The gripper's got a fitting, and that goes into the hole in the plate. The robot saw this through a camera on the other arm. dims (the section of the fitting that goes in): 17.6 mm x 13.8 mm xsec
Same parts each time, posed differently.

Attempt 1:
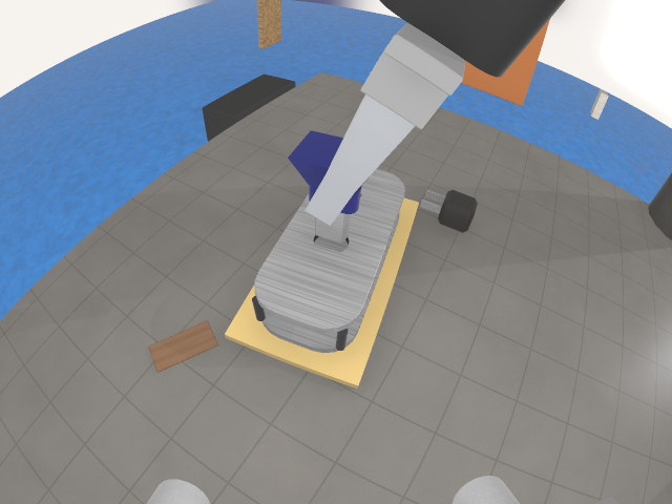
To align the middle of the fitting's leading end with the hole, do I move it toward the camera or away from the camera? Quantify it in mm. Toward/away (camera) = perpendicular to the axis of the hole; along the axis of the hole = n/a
0.0 mm
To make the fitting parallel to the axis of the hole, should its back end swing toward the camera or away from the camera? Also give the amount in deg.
0.0 degrees
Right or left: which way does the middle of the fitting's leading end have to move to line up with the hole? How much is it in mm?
0.0 mm

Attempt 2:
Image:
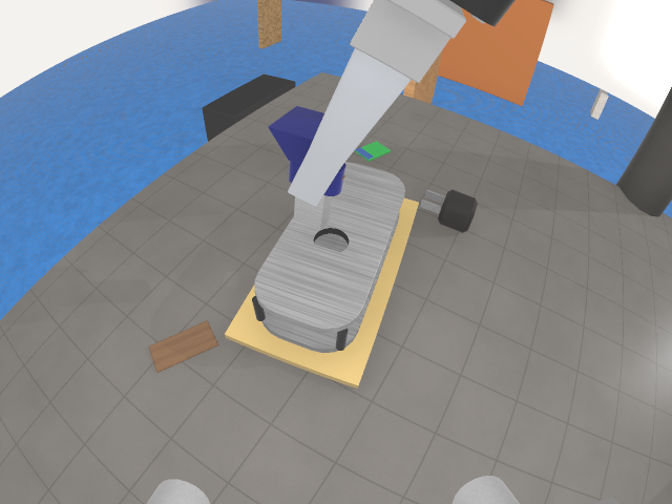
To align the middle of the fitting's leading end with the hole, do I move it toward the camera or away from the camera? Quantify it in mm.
Away, 5.2 mm
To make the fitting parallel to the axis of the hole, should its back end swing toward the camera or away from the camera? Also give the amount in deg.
Toward, 3.2 degrees
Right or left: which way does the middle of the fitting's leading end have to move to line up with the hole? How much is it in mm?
Right, 10.9 mm

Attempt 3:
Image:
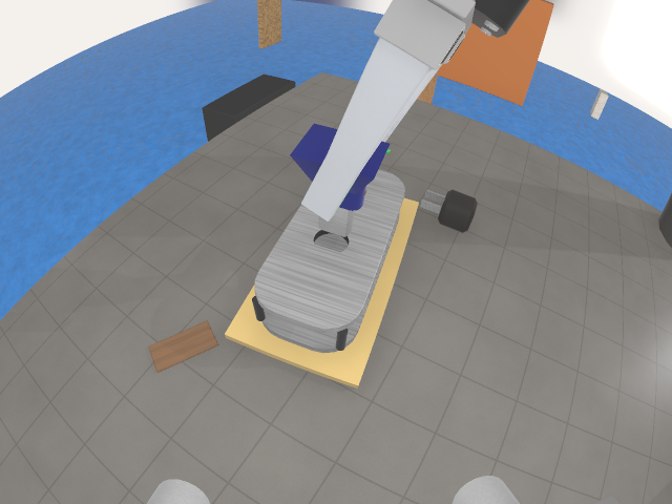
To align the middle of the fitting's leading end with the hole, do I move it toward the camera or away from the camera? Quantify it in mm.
Away, 0.5 mm
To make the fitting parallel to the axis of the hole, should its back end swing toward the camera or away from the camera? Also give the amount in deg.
Away, 5.1 degrees
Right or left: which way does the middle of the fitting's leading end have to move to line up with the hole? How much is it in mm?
Left, 1.7 mm
